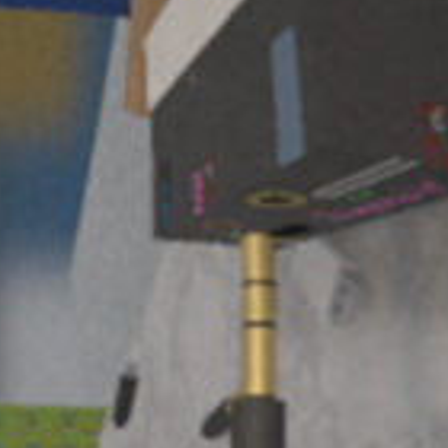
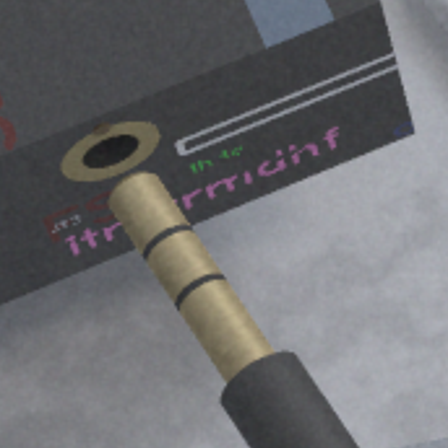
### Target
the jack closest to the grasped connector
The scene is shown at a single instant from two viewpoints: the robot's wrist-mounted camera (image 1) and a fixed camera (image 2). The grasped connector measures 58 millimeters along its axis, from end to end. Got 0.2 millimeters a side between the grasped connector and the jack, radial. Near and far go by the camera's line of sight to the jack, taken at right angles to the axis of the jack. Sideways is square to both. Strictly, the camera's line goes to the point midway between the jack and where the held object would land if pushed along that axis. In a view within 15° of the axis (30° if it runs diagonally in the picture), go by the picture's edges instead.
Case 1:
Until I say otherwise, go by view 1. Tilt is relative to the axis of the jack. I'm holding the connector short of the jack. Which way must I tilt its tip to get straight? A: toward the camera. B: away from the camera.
A
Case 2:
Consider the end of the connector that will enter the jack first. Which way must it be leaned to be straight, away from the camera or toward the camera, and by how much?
Toward the camera, 9°
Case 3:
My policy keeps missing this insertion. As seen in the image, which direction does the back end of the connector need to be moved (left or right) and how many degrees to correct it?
Left, 2 degrees
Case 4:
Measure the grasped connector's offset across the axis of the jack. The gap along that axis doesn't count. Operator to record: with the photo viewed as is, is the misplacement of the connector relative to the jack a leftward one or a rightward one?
Leftward
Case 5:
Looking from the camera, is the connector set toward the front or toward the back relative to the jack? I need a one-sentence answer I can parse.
It is set toward the front.
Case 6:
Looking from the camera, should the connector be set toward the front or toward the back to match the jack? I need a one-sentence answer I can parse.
It should be set toward the back.
